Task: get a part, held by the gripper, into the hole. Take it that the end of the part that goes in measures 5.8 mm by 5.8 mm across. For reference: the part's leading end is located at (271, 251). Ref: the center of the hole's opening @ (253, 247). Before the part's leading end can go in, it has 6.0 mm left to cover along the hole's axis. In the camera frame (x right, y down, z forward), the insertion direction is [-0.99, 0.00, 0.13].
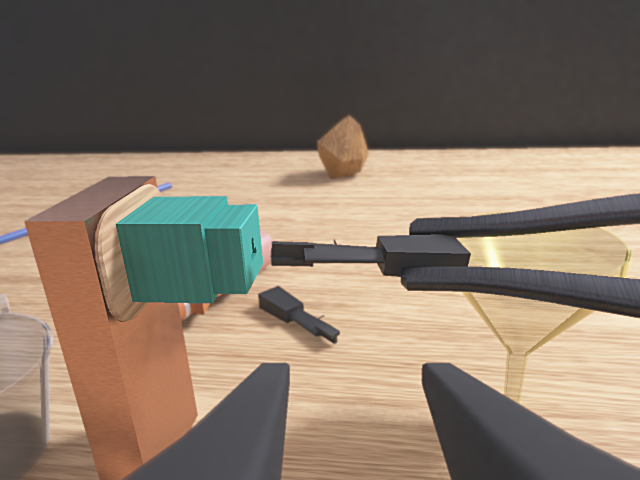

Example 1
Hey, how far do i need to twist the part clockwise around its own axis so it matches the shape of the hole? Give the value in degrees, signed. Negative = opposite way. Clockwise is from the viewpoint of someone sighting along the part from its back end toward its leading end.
1.2

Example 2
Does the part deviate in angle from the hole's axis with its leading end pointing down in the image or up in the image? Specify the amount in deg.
1.4° up

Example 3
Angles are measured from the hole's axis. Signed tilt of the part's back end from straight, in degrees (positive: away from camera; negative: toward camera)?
+17.1°

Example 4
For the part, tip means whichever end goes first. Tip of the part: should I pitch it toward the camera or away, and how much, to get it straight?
Away, 17.1°

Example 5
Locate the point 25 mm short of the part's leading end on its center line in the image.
(357, 254)

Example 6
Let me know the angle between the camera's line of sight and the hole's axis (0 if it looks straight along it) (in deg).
75.0

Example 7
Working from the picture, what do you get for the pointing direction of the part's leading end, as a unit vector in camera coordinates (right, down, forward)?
[-0.99, -0.03, -0.17]

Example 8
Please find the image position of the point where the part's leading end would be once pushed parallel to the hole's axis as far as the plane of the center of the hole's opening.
(250, 251)

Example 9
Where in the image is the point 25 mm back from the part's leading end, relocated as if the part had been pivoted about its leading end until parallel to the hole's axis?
(360, 252)
